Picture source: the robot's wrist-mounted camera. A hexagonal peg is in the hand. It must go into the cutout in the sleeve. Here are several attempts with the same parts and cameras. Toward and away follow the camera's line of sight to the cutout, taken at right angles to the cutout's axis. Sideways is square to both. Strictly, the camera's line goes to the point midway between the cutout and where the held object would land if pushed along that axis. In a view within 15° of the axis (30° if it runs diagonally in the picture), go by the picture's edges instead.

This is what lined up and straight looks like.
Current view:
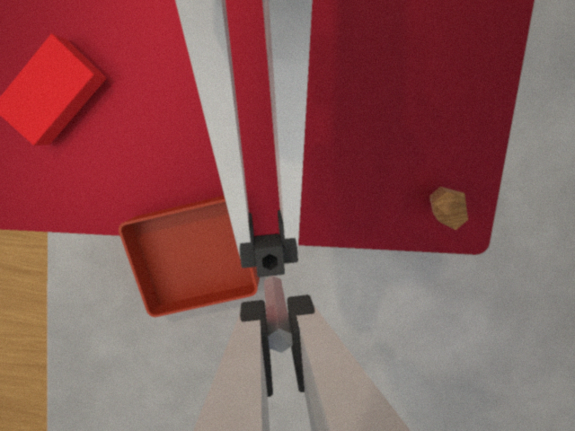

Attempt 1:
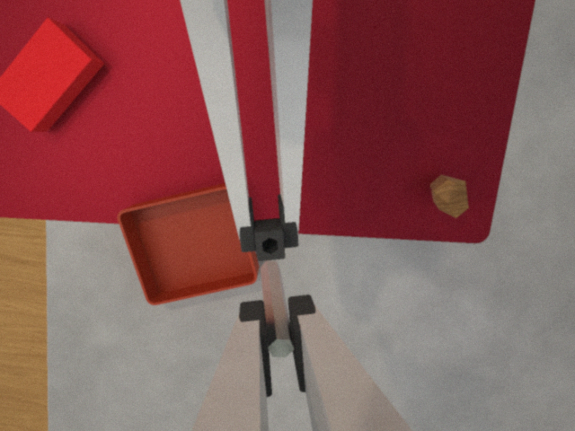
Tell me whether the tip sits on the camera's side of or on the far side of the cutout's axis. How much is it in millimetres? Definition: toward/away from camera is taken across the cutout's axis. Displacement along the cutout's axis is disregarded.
0.3 mm to the camera's side

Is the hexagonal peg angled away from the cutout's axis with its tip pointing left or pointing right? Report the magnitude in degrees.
0 degrees

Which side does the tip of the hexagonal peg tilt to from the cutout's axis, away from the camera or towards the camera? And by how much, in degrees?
12 degrees towards

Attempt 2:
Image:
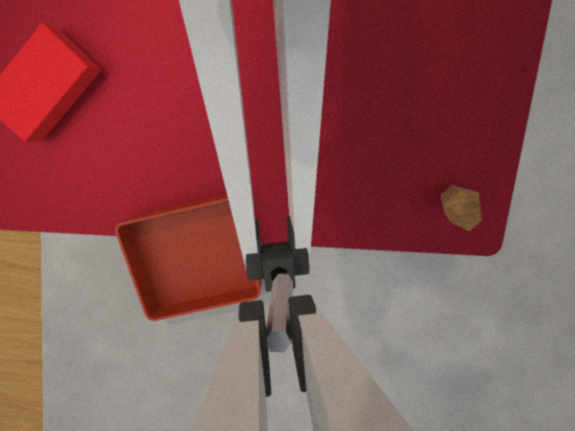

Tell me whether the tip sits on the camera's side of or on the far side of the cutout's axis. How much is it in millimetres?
0.9 mm to the camera's side

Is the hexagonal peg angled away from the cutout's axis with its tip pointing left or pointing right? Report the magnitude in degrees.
6 degrees right

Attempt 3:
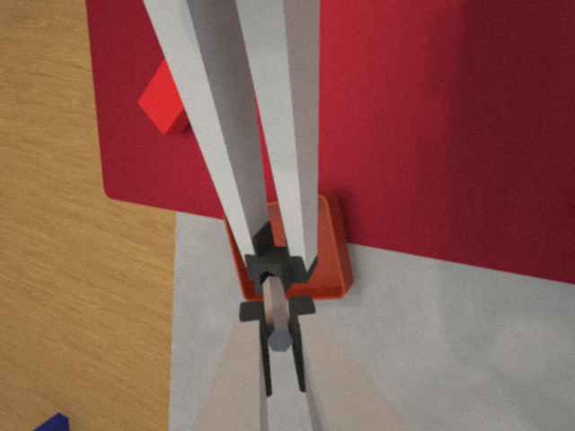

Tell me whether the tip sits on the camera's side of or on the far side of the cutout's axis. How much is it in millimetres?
4.3 mm to the camera's side

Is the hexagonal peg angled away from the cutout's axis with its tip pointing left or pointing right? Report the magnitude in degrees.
17 degrees left

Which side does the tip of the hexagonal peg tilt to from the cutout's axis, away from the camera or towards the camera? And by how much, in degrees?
18 degrees away

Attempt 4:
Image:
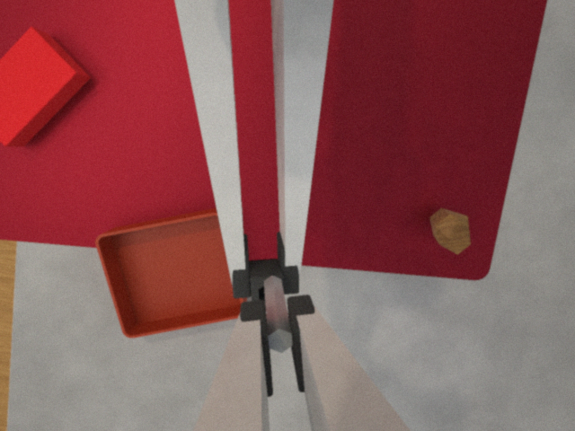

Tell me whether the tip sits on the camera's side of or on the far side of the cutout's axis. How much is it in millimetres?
3.2 mm to the camera's side

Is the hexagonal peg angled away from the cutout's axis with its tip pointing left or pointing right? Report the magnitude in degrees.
2 degrees right

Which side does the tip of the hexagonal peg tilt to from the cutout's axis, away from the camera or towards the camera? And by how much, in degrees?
1 degree towards

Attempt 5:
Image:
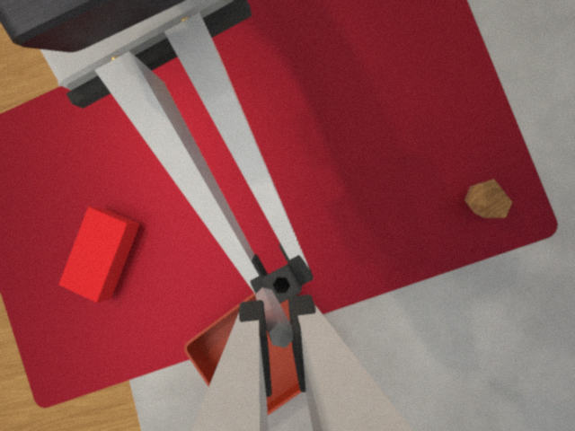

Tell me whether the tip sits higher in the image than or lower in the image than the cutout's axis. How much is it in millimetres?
2.4 mm lower

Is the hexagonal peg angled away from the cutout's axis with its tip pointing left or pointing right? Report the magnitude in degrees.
14 degrees left

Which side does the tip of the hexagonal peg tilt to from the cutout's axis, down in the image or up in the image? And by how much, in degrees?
8 degrees up

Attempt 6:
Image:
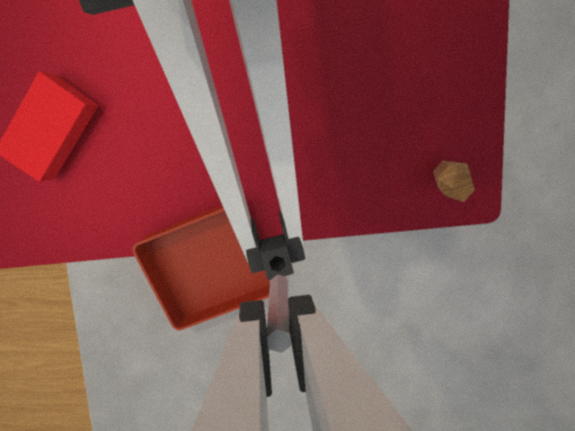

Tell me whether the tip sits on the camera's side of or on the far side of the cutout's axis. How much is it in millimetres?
2.2 mm to the camera's side

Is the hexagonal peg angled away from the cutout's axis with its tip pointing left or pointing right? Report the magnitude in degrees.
4 degrees right

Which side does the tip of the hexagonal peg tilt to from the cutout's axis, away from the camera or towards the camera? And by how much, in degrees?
0 degrees
